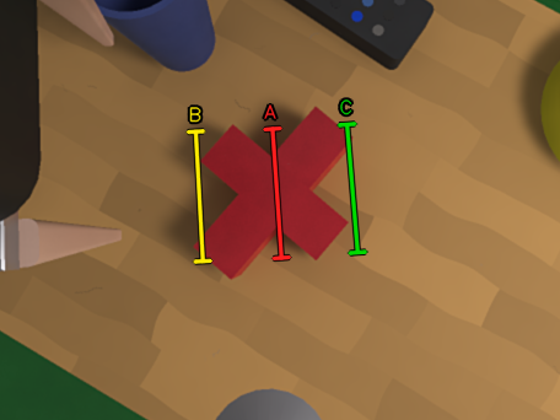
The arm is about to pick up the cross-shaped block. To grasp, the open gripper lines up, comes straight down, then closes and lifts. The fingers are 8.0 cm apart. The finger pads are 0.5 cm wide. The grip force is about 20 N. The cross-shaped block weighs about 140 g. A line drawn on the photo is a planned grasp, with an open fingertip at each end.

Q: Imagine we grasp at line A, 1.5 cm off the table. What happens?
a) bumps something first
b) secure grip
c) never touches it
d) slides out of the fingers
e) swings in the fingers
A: b
